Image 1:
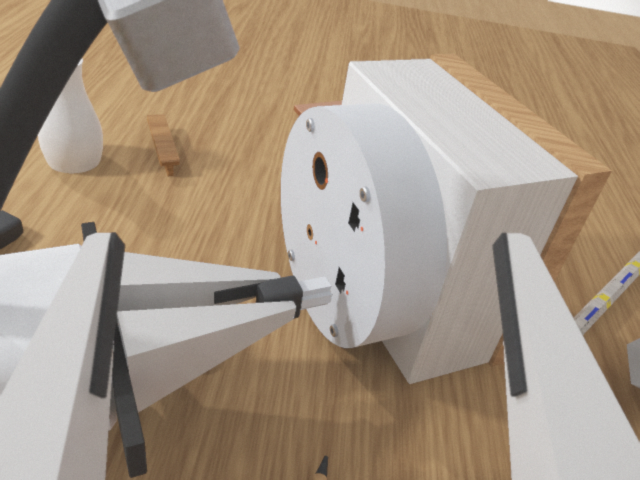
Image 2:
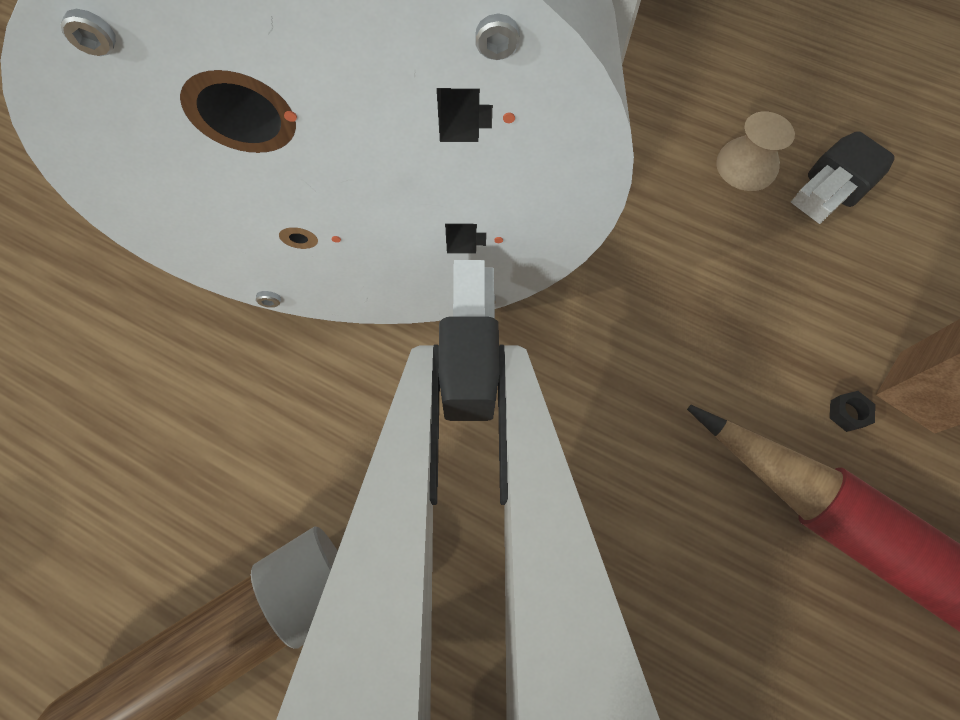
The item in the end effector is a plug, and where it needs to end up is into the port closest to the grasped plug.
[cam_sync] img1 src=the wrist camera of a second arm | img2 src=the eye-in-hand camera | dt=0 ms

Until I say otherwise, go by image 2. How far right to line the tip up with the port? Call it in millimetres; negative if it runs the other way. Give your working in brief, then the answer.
Tip at (469, 272), port at (461, 239)
Gap along the axis ≈ 6.8 mm
Pushed straight in, it lands at (469, 246)
Its miss has a component of 7.9 px right
Scale that way ≈ 4.39 px/mm
Offset = 7.9 / 4.39 = 1.8 mm
Answer: -1.8
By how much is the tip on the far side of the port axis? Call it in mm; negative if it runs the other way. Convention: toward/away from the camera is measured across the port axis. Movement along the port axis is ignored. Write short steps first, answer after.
Image 2: tip at (469, 272), port at (461, 239)
Image 1: tip at (327, 290), port at (339, 280)
Let g be the gap along the axis, d the offset away from image 2's camera, and s the offset to the right in image 2
s ≈ 1.8 mm
In image 2 it looks 7.4 mm out along the axis: 0.83 g + 0.55 d = 7.4
In image 1 it looks 3.5 mm across the axis (down is positive): 0.68 d + 0.73 s = 3.5
Solving: g = 6.8 mm, d = 3.2 mm
Answer: 3.2
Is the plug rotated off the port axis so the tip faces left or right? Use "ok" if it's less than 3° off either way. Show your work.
Tip at (469, 272)
30 mm back along its center line: (468, 399)
If it were straight, that would be at (468, 399)
The difference has a component of 0.1 px right
At about 4.84 px/mm, that's 0.1 / 4.84 = 0.0 mm
Its back end leans asin(0.0 / 30) = 0° that way
Answer: ok
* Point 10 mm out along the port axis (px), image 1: (320, 283)
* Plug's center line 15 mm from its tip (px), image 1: (296, 296)
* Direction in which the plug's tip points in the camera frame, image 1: [0.91, -0.15, 0.38]
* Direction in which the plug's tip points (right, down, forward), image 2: [-0.01, -0.93, 0.38]
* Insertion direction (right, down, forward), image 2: [0.00, -0.92, 0.38]
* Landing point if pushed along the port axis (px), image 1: (340, 287)
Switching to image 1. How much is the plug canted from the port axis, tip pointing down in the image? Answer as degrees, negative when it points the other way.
0
